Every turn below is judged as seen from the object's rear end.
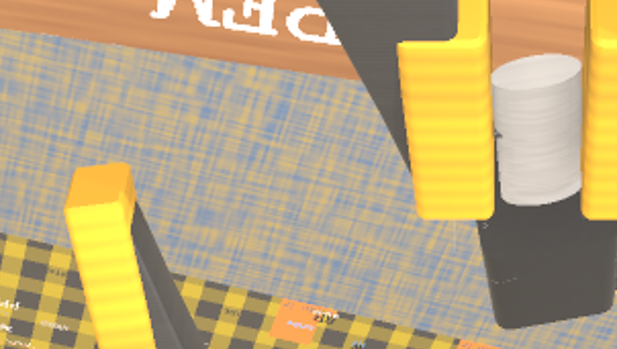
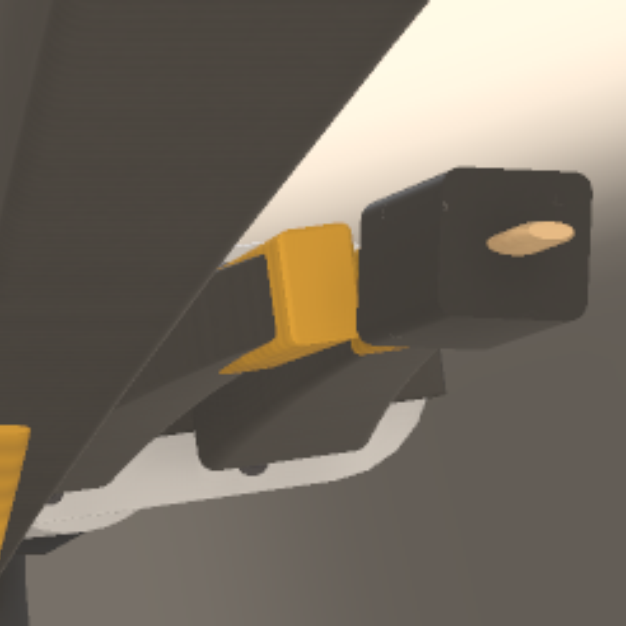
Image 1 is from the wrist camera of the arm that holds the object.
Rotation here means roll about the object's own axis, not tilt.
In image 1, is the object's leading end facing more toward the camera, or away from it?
Away

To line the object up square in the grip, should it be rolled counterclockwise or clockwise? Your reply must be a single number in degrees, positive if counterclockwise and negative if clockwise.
-10

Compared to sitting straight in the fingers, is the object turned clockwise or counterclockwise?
Counterclockwise
